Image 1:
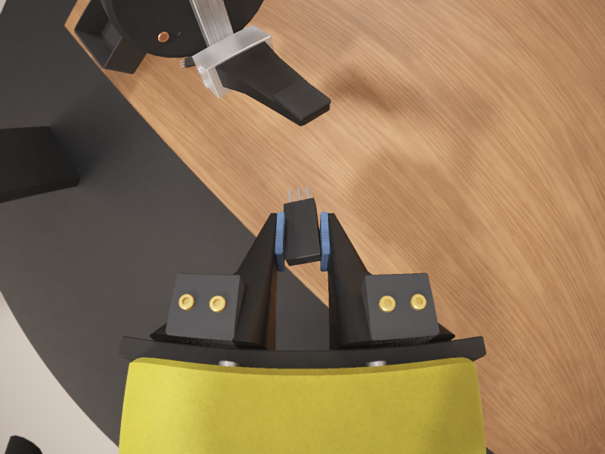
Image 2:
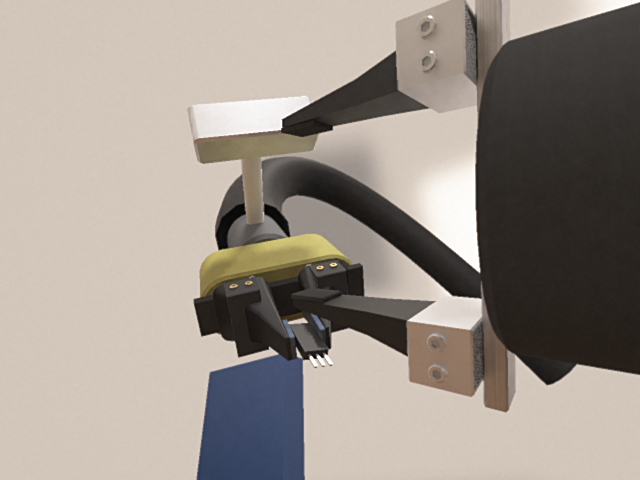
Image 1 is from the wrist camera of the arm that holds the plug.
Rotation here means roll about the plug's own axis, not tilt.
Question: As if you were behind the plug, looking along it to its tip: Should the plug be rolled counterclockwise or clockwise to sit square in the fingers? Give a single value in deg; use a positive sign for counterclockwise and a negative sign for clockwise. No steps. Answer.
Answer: -13
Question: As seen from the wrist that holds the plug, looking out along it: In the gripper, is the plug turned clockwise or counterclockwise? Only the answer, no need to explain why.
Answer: counterclockwise
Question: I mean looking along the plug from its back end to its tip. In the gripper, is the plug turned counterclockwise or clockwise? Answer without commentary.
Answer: counterclockwise
